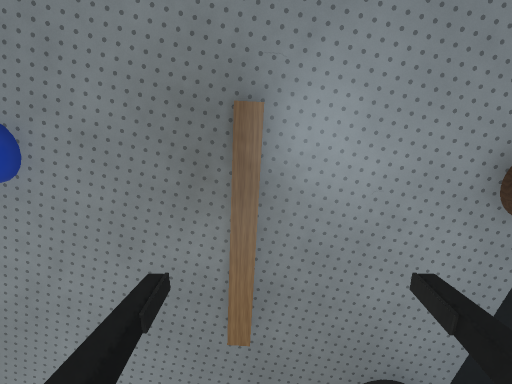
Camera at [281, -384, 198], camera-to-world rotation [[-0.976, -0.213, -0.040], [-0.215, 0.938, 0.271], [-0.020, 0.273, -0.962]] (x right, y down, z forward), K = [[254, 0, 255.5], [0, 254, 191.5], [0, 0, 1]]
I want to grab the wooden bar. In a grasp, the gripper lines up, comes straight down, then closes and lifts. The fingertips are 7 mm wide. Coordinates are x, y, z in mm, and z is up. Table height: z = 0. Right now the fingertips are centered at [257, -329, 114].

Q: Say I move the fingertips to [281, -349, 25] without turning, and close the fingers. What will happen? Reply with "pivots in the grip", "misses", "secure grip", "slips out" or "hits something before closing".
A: misses
